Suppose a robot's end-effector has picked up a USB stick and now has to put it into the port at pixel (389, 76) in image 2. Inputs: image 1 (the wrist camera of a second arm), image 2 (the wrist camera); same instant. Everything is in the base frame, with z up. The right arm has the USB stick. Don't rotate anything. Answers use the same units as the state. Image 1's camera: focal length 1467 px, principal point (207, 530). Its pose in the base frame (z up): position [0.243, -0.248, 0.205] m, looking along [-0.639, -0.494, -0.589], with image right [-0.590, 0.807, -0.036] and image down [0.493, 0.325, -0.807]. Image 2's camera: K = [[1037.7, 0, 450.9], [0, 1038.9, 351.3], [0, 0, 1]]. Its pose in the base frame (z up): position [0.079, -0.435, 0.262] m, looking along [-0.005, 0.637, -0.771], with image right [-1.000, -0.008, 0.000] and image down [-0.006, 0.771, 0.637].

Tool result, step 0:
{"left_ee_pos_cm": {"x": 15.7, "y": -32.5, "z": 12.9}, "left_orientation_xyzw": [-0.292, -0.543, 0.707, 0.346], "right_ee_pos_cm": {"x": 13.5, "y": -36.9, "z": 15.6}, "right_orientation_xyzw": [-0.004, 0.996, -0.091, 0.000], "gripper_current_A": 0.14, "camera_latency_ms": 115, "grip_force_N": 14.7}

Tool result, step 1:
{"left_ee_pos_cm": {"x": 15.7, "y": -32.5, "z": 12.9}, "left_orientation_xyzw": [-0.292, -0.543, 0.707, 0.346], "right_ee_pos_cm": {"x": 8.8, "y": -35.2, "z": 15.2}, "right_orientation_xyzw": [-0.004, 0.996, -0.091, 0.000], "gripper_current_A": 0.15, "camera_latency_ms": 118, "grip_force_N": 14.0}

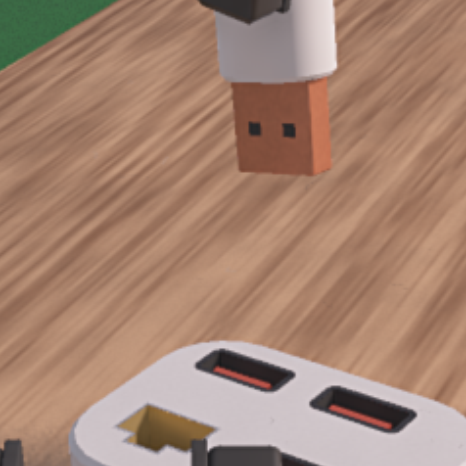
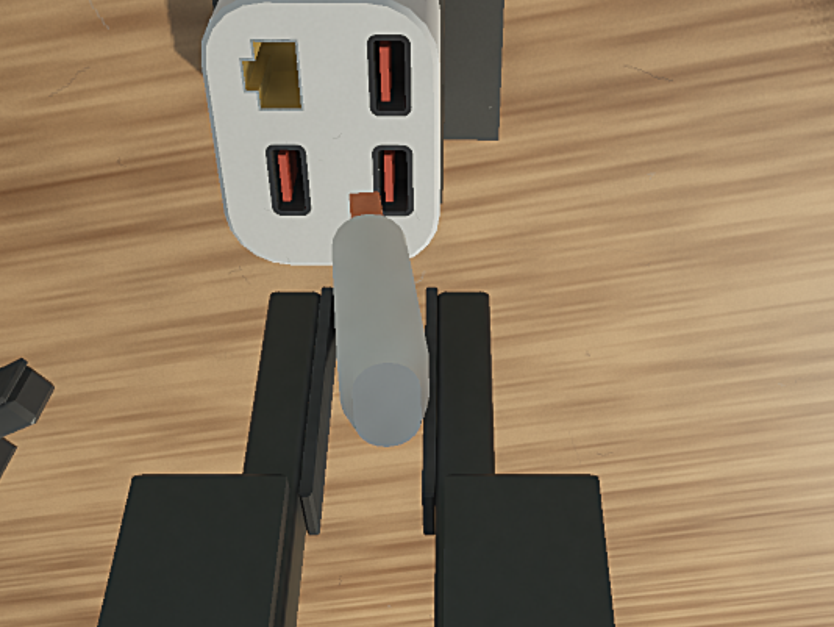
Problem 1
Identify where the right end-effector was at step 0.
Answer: {"x": 13.5, "y": -36.9, "z": 15.6}
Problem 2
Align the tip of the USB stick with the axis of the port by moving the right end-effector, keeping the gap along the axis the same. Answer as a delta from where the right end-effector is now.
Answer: {"x": -0.2, "y": -0.9, "z": 0.0}
